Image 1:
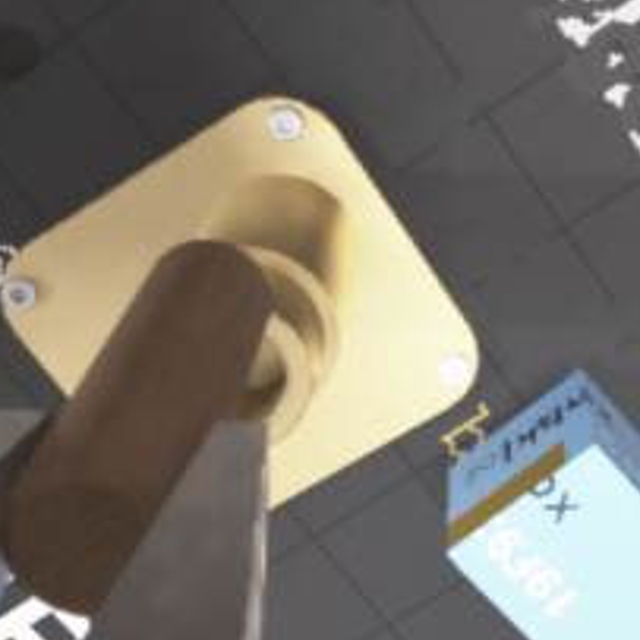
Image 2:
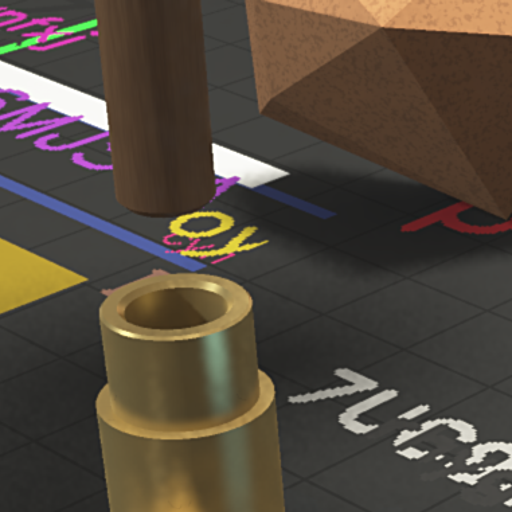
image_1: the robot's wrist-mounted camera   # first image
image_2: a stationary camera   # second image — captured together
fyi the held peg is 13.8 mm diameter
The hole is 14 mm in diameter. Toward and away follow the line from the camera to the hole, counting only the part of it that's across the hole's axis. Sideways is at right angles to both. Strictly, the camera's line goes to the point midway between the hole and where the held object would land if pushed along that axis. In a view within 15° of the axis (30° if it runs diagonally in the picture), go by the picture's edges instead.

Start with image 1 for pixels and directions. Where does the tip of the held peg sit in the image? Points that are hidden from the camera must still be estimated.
[211, 295]
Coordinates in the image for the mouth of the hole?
[227, 379]
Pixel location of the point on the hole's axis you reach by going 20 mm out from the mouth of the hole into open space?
[195, 454]
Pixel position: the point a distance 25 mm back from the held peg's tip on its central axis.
[165, 390]
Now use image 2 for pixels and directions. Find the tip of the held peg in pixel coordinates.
[167, 201]
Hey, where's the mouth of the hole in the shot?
[175, 304]
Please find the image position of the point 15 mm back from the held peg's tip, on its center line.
[157, 99]
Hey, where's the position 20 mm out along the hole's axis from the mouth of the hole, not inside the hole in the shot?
[160, 166]
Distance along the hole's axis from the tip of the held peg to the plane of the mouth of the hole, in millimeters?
9.1 mm
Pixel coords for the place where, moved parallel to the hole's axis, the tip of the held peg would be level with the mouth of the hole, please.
[173, 261]
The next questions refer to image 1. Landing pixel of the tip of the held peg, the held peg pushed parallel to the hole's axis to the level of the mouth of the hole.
[225, 268]
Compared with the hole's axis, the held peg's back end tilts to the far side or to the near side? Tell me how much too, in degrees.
0.2° to the far side
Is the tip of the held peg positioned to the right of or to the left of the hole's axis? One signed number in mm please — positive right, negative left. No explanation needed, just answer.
-5.8
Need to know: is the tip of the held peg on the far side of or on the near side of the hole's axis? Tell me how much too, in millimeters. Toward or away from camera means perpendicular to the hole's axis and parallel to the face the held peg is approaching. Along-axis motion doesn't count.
12.9 mm to the near side
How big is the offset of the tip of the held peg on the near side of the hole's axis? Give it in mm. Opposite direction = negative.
12.9
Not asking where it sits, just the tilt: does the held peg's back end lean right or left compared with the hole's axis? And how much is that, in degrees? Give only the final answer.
1.0° right
